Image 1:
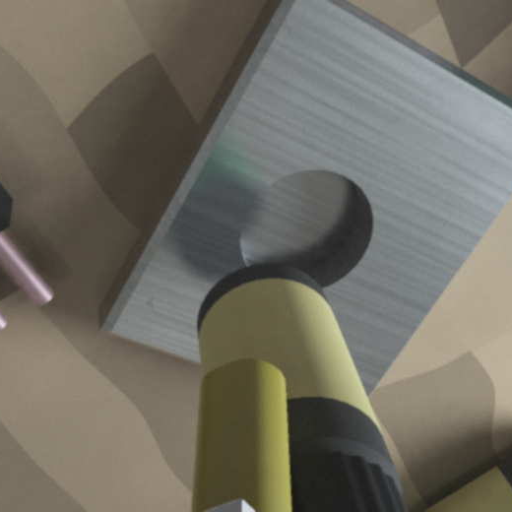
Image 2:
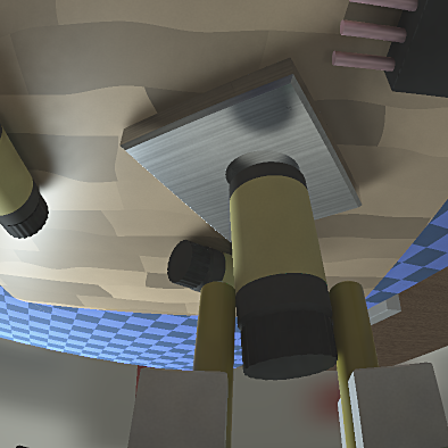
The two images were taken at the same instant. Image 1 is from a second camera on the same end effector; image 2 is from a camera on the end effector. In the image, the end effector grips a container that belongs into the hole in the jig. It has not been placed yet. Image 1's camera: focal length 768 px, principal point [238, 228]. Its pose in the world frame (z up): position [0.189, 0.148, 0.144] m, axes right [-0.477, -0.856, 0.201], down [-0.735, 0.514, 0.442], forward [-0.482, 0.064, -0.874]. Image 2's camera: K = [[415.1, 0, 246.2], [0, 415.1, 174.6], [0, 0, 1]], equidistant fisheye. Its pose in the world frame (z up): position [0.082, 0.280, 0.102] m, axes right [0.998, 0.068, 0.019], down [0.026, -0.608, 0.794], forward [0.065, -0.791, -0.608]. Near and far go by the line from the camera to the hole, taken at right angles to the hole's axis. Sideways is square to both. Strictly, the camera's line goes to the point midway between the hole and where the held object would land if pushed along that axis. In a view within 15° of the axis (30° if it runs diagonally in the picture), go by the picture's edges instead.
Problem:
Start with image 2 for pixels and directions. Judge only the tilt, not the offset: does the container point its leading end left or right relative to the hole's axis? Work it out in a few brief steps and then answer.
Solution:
Leading end at [267, 184]
50 mm back along its center line: [284, 317]
If it were straight, that would be at [274, 322]
The difference has a component of 10.3 px right
At about 3.48 px/mm, that's 10.3 / 3.48 = 3.0 mm
Its rear end leans asin(3.0 / 50) = 3° that way, so its leading end points left
Answer: Left
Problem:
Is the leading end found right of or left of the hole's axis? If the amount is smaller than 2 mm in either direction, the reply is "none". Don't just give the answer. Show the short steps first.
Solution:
Leading end at [267, 184], hole at [262, 174]
Gap along the axis ≈ 17.0 mm
Pushed straight in, it lands at [264, 147]
Its miss has a component of 3.5 px right
Scale that way ≈ 2.55 px/mm
Offset = 3.5 / 2.55 = 1.4 mm
Answer: none
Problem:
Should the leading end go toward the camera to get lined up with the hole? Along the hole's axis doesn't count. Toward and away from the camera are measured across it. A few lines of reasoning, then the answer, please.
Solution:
Image 2: leading end at [267, 184], hole at [262, 174]
Image 1: leading end at [262, 316], hole at [307, 233]
Let g be the gap along the axis, d the offset away from image 2's camera, and s the offset to the right in image 2
s ≈ 1.4 mm
In image 2 it looks 3.3 mm out along the axis: 0.79 g + 0.61 d = 3.3
In image 1 it looks -16.8 mm across the axis (right is positive): 0.99 d - 0.12 s = -16.8
Solving: g = 17.1 mm, d = -16.8 mm
Answer: No
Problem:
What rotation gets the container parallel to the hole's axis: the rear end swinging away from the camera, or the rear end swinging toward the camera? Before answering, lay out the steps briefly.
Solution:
If it were straight, the container would be seen about 54° from end-on
It's seen about 50° from end-on
Its rear end leans 54 - 50 = 4° toward the camera, so its leading end points away from the camera
Answer: Away
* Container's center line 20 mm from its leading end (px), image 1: [277, 376]
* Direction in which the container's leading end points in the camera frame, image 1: [-0.11, -0.44, 0.89]
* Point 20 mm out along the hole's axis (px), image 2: [265, 216]
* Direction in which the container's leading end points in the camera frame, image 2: [-0.07, -0.75, 0.66]
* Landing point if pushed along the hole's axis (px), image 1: [244, 275]
